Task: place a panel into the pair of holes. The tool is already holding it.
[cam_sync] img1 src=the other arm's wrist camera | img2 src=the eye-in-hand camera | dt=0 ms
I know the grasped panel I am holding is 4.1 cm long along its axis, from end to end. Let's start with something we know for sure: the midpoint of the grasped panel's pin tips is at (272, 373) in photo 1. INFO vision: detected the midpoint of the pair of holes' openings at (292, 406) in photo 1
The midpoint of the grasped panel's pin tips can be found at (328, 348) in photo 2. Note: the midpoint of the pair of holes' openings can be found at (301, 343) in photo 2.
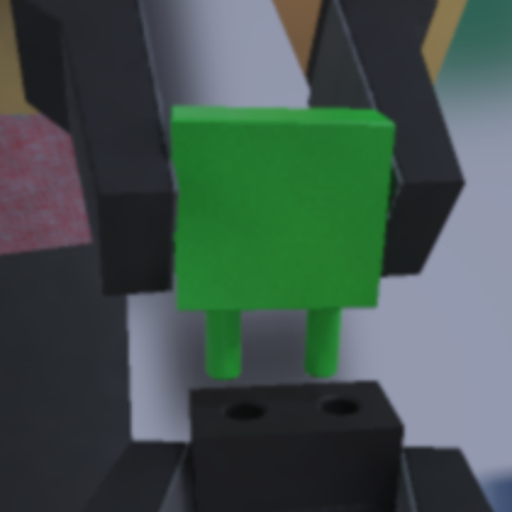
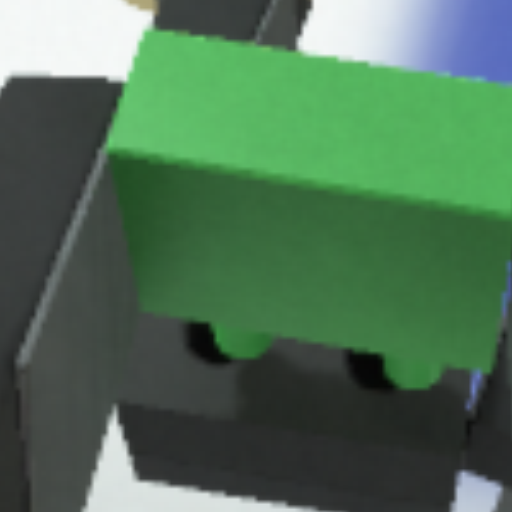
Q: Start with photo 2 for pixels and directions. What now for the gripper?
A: Shift the panel 0.26 cm left and 0.29 cm farther from the camera. Then slide it straight in.

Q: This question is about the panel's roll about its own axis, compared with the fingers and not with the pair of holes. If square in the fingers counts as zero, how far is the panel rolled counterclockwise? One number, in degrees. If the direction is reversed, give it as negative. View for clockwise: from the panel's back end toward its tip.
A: -8
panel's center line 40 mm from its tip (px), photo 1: (279, 118)
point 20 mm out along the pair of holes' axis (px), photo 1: (295, 292)
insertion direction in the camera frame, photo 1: [-0.02, 0.89, 0.46]
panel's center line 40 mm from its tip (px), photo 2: (322, 122)
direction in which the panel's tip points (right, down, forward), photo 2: [0.02, 0.57, 0.82]
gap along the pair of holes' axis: 0.53 cm
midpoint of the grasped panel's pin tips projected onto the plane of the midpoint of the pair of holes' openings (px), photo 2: (328, 370)
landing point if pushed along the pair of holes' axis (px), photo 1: (272, 401)

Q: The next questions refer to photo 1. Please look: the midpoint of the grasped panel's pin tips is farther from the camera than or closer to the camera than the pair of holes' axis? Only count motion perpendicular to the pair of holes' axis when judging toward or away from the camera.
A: farther
